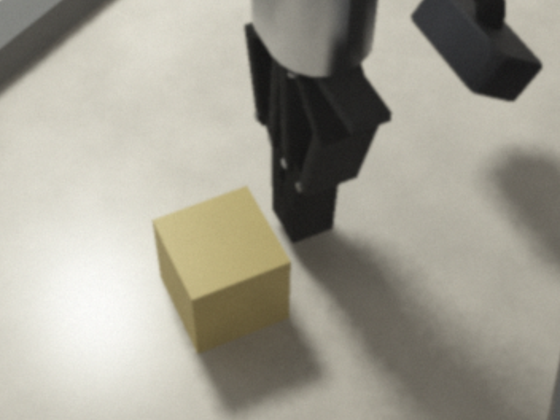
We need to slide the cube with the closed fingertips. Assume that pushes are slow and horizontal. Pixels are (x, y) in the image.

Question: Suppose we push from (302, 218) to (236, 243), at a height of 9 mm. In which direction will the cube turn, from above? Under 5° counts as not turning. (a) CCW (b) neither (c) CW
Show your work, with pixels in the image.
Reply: In the image, it goes mostly left.
The center of mass is at (222, 270). Projected to the push's height, it's at (223, 287).
The push's line passes above the center of mass.
Pushing left, above the center of mass, turns it counterclockwise.
Answer: a
